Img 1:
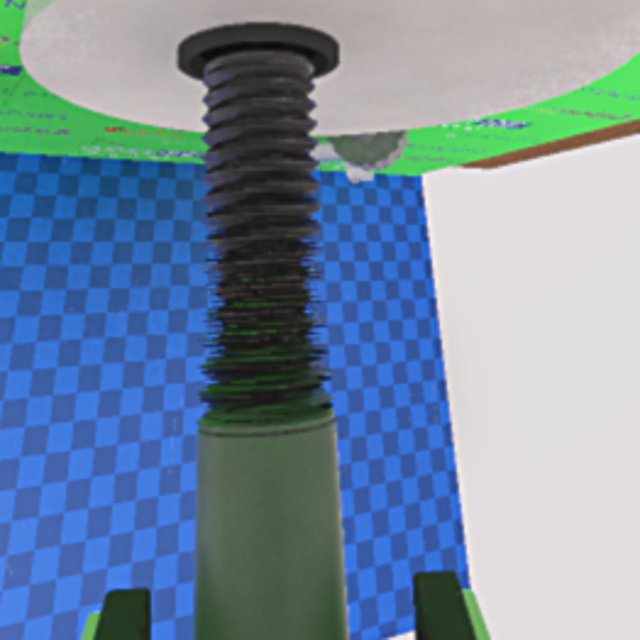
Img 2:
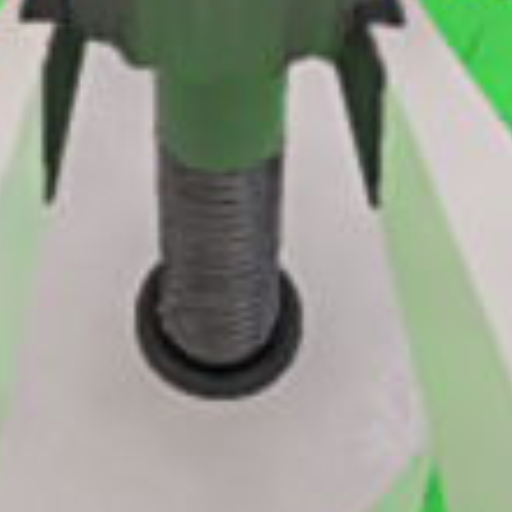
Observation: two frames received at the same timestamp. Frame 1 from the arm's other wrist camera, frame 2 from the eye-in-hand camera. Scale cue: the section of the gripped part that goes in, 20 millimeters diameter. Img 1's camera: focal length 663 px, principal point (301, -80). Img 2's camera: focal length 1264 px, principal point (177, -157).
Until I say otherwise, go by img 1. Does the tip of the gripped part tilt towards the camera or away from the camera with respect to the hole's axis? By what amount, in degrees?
0°
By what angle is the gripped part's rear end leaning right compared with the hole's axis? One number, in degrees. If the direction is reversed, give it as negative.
1
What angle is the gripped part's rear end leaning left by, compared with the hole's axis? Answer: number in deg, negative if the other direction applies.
-1
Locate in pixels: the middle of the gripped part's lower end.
(258, 66)
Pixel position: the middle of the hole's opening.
(259, 64)
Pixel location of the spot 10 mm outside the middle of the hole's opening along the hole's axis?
(259, 121)
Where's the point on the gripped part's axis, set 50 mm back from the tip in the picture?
(266, 412)
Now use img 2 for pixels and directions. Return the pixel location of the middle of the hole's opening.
(218, 312)
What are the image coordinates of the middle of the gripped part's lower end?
(219, 311)
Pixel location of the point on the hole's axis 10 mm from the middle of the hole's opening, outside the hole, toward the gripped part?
(220, 278)
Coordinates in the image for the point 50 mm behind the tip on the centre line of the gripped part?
(219, 121)
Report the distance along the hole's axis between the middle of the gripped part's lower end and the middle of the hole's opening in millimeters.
0.3 mm
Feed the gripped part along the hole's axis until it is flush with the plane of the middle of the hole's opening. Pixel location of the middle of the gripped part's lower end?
(219, 312)
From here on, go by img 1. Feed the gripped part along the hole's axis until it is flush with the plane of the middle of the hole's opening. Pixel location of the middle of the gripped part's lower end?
(258, 64)
